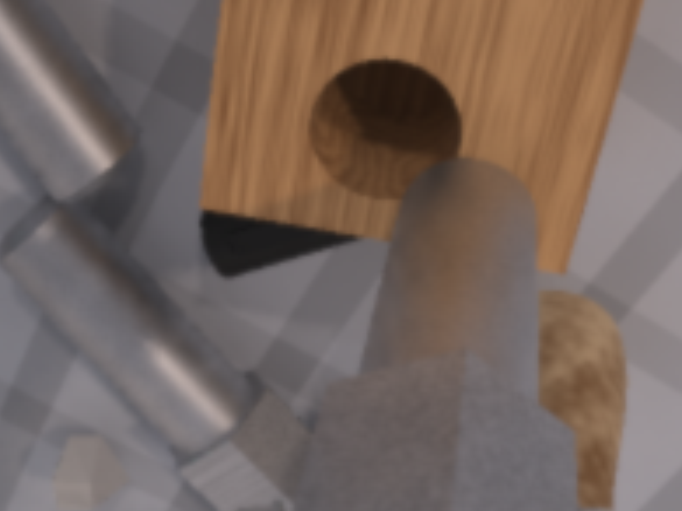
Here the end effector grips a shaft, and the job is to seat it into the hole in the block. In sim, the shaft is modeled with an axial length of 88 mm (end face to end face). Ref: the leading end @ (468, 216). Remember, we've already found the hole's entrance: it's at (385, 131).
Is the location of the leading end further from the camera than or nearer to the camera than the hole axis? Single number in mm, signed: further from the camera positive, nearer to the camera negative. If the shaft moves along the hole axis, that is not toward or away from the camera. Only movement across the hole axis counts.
11

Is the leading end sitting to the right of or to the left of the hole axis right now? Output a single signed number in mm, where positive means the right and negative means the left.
14

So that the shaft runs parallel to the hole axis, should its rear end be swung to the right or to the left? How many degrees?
Right, 2.2°

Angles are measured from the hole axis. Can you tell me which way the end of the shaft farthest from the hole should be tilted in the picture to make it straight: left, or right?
Right

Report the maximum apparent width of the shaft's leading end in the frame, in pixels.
111 px

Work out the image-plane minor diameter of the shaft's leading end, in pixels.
99 px

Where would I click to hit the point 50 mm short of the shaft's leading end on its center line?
(444, 417)

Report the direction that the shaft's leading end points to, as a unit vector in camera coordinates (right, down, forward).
[0.04, -0.56, 0.83]

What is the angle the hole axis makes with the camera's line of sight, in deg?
22.2°

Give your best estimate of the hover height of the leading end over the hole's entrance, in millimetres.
3 mm

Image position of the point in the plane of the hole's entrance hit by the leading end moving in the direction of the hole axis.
(468, 208)
